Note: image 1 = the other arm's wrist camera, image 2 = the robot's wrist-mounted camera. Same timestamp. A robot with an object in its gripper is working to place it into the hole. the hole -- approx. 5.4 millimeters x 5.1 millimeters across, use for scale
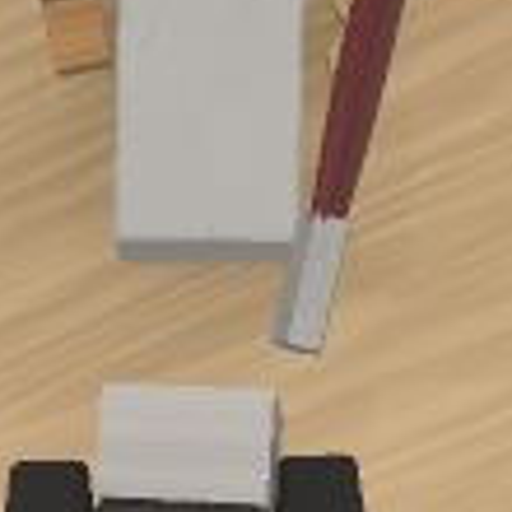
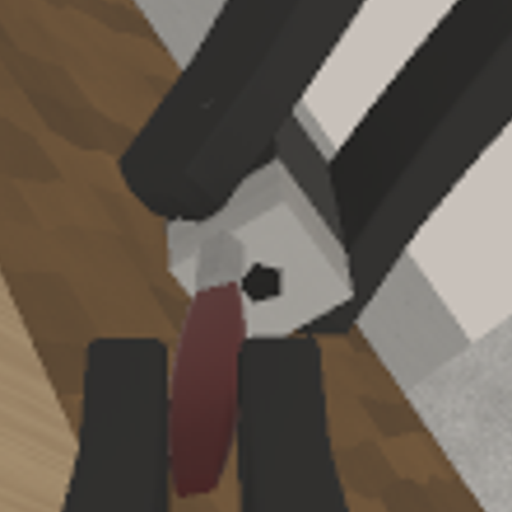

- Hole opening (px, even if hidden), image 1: (196, 399)
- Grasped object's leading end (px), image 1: (297, 348)
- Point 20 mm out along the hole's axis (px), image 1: (209, 182)
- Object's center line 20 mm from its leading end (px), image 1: (347, 134)
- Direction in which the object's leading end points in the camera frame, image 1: [-0.23, 0.97, -0.03]
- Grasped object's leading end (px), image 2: (222, 249)
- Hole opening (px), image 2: (261, 283)
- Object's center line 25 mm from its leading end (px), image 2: (211, 349)
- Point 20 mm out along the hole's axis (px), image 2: (273, 384)
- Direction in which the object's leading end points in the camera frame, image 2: [0.10, -0.49, 0.87]
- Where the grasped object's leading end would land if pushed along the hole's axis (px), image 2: (220, 226)
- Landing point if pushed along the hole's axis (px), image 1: (294, 403)

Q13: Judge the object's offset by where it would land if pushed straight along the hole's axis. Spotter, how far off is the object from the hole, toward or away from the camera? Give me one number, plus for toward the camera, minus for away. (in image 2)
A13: +8 mm

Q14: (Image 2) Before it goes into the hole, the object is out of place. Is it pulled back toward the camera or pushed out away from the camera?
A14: Pulled back

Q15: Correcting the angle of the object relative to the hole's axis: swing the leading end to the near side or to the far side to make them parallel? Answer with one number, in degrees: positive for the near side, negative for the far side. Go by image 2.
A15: +8.8

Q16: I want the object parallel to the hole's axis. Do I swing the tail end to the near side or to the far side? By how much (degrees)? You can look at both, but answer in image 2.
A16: 8.8° to the far side

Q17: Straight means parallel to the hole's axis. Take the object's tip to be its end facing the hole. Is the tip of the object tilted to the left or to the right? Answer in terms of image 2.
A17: The tip is tilted to the right.

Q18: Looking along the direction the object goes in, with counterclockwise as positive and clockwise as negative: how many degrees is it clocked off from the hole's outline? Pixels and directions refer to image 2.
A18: -18.2°

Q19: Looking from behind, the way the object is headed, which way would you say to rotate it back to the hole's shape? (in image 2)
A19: Counterclockwise.
